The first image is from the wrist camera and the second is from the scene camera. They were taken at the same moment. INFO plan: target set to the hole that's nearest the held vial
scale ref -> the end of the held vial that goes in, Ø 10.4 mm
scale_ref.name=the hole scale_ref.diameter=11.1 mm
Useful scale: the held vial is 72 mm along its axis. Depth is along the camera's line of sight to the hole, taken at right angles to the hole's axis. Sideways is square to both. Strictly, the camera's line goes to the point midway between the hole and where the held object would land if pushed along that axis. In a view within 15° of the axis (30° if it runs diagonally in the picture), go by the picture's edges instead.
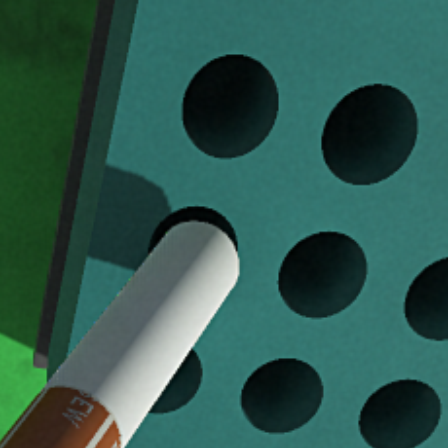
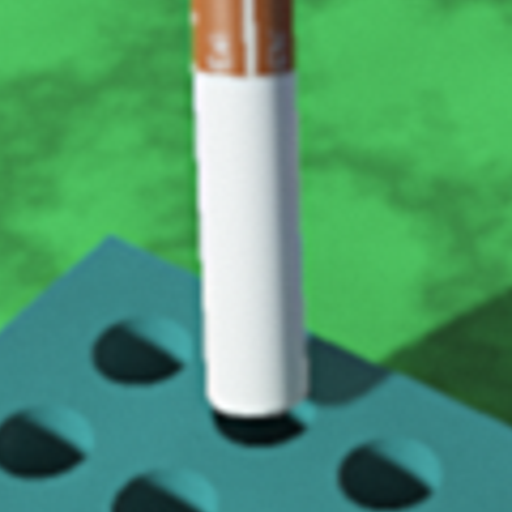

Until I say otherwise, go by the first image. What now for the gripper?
Swing the held vial's back end 29° to the right, pivoting on its tip. Shift the held vial 0.8 mm to the left. Then guide it straight in.

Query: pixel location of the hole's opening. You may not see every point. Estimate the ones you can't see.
x=192, y=251

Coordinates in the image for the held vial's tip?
x=201, y=257

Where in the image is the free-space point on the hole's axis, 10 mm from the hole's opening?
x=201, y=280

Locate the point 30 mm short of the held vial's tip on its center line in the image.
x=98, y=397

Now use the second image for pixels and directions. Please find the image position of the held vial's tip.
x=258, y=401

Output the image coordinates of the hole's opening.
x=263, y=411

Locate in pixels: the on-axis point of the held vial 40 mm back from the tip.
x=244, y=30

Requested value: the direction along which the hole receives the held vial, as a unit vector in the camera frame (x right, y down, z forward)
[-0.02, 0.69, 0.73]

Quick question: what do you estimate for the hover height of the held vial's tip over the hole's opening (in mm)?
2.4 mm

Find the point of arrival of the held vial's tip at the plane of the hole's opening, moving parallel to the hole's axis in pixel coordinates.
x=260, y=416

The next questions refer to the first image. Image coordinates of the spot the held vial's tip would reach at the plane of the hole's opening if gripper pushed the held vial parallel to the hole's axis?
x=199, y=251

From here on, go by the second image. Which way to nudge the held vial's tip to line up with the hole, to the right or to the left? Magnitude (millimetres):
right, 0.4 mm
